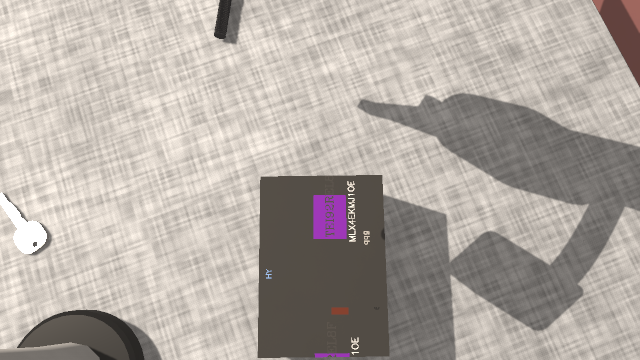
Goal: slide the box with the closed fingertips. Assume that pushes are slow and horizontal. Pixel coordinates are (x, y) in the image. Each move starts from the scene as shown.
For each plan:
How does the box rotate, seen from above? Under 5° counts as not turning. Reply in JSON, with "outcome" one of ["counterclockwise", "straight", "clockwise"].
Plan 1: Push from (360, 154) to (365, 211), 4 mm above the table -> {"outcome": "clockwise"}
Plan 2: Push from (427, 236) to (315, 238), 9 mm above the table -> {"outcome": "counterclockwise"}
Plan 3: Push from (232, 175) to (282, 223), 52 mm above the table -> {"outcome": "clockwise"}
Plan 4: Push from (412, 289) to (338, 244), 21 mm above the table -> {"outcome": "counterclockwise"}
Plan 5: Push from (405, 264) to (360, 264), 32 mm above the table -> {"outcome": "straight"}
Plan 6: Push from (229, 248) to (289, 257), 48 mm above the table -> {"outcome": "straight"}
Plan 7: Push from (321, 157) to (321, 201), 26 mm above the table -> {"outcome": "straight"}
